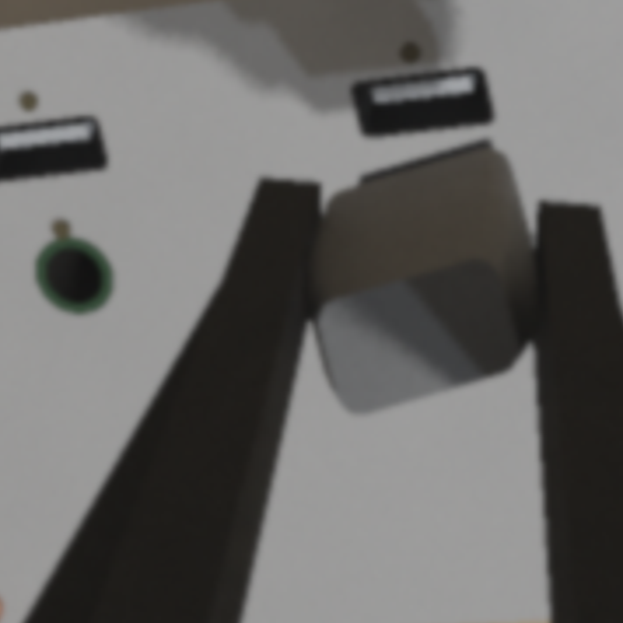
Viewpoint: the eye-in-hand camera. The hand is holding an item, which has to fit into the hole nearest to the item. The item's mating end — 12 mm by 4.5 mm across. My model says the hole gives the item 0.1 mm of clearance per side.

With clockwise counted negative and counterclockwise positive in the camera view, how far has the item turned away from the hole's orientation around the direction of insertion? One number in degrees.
+5°
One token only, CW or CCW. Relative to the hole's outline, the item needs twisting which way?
CW
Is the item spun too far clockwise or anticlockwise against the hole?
anticlockwise
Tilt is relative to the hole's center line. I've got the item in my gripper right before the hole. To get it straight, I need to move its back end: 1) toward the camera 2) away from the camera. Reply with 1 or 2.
2
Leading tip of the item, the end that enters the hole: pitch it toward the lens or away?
Toward the lens
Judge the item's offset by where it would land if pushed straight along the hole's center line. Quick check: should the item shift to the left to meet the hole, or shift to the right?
It should shift to the left.
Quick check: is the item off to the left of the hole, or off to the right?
It's off to the right.
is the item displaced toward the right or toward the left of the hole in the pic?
toward the right
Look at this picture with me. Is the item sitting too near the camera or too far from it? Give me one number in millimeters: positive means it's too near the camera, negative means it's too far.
+1.5 mm
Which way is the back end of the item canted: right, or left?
It's canted right.
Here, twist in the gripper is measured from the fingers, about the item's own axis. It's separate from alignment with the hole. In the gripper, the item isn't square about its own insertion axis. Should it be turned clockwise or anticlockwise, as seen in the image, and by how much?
clockwise, 20°
